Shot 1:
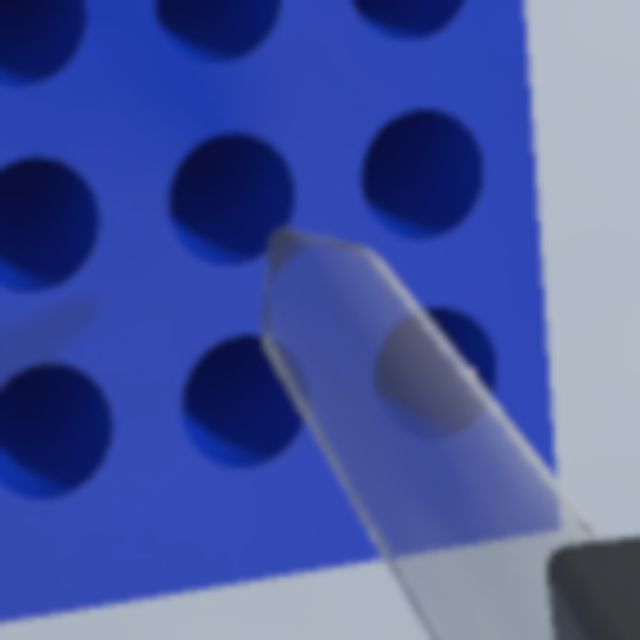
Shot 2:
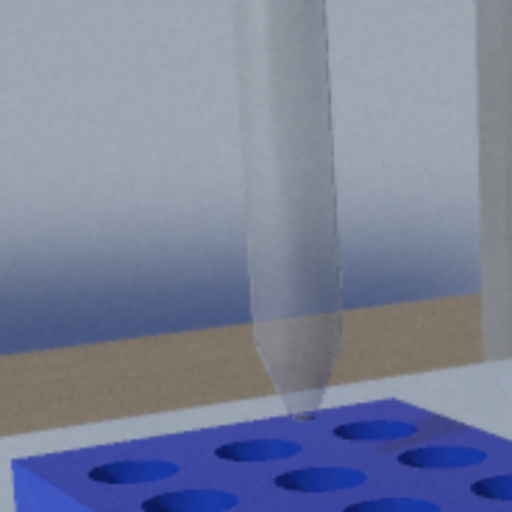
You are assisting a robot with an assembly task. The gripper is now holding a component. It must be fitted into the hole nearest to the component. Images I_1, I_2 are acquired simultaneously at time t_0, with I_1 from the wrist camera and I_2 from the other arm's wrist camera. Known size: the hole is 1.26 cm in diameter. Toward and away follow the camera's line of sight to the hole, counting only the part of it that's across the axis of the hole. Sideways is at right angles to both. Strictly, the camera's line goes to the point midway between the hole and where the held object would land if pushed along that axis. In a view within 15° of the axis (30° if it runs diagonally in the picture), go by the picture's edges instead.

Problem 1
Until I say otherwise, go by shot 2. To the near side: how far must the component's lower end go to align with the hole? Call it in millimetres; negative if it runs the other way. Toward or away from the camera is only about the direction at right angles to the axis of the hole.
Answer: -1.0
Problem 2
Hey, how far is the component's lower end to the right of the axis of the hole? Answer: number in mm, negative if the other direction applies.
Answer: -1.9
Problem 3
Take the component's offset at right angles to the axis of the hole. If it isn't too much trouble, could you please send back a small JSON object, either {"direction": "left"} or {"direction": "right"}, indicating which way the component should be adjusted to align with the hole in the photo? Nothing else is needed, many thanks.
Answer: {"direction": "right"}
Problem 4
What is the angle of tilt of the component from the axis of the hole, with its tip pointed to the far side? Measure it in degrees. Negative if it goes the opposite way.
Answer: +1
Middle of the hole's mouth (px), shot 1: [231, 198]
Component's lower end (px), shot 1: [284, 244]
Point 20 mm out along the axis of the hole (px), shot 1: [307, 328]
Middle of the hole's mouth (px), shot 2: [320, 479]
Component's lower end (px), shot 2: [303, 419]
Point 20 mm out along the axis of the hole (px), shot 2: [314, 331]
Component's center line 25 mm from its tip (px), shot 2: [292, 229]
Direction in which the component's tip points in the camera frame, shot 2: [0.04, 0.96, 0.26]
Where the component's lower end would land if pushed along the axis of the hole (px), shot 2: [306, 481]
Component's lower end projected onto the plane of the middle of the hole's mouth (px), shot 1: [253, 195]
